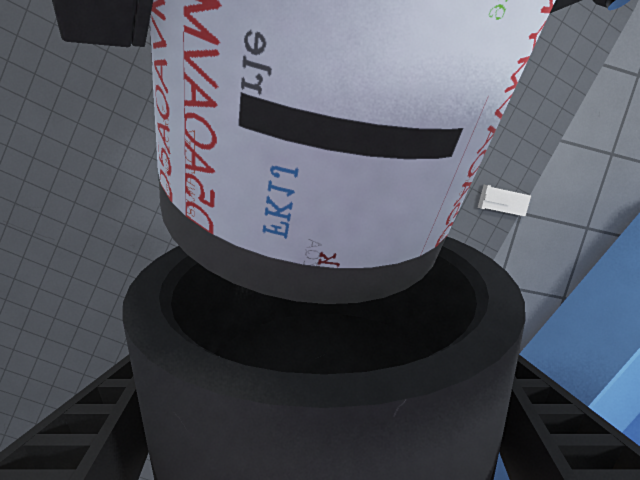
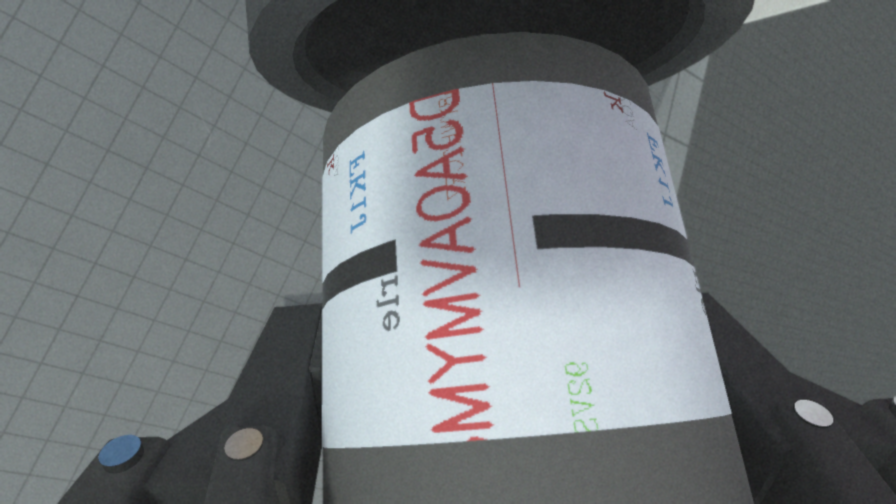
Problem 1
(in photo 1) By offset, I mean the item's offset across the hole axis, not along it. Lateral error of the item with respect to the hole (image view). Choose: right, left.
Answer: Left
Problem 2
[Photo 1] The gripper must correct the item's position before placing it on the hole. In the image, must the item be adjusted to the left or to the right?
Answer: To the right
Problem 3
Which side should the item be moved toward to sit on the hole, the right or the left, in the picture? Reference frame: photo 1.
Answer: right
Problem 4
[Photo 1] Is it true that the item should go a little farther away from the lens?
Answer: No
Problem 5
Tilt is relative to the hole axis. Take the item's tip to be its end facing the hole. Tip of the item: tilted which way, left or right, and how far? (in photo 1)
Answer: 10° to the left
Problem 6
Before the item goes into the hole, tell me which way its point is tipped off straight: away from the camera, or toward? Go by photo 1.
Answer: Away
